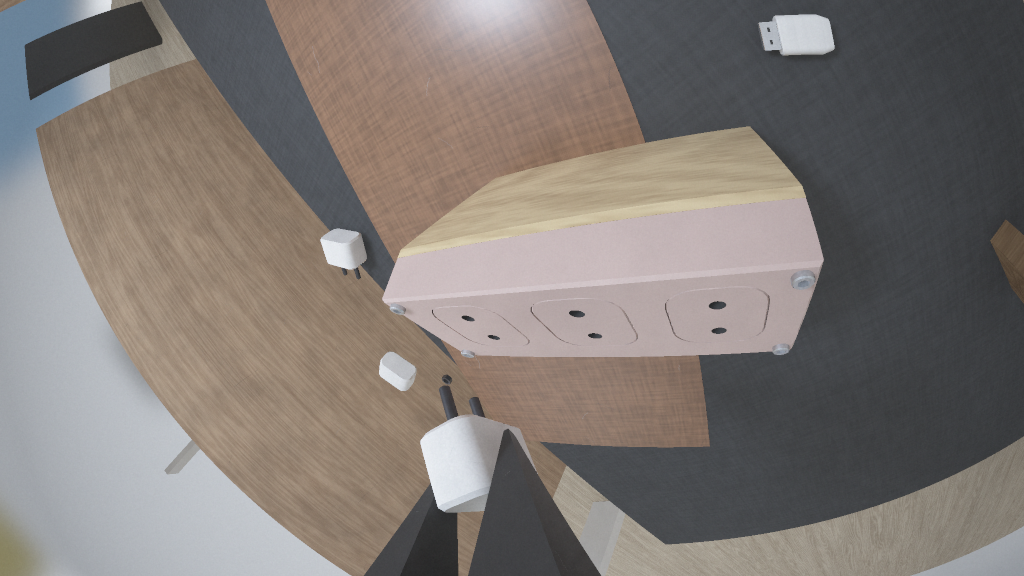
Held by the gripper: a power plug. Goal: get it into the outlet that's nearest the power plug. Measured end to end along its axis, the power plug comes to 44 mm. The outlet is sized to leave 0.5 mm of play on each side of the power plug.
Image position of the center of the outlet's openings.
[481, 328]
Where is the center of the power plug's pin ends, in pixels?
[459, 393]
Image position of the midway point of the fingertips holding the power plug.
[479, 447]
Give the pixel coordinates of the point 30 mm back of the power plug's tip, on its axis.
[482, 464]
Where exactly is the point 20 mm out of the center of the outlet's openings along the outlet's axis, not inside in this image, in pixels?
[469, 375]
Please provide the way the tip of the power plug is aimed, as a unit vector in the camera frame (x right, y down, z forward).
[-0.33, -0.70, 0.63]
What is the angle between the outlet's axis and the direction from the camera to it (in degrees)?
71°
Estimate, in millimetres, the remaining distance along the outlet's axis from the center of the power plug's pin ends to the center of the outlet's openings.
28.0 mm
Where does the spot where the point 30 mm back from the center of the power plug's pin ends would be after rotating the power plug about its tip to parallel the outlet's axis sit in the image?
[441, 468]
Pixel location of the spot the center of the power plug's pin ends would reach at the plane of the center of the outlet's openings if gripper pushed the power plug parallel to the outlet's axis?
[476, 328]
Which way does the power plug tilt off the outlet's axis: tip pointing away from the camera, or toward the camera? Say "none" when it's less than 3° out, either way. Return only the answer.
Away
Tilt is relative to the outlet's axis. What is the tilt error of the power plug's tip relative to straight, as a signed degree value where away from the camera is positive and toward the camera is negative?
+21°
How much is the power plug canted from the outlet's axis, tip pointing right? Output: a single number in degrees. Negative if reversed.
-27
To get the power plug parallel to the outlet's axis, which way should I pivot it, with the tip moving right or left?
Right
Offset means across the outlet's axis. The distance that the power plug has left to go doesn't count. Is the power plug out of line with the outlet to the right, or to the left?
left
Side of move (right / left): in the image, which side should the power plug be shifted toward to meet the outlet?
Right
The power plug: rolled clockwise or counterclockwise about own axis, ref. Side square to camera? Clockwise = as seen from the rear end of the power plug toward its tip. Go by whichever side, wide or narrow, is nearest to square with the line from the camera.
Counterclockwise
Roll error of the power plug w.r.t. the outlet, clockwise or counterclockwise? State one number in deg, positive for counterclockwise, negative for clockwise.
0
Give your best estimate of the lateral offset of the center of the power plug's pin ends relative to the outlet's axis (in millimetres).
2.5 mm
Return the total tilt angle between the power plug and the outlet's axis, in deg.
34°
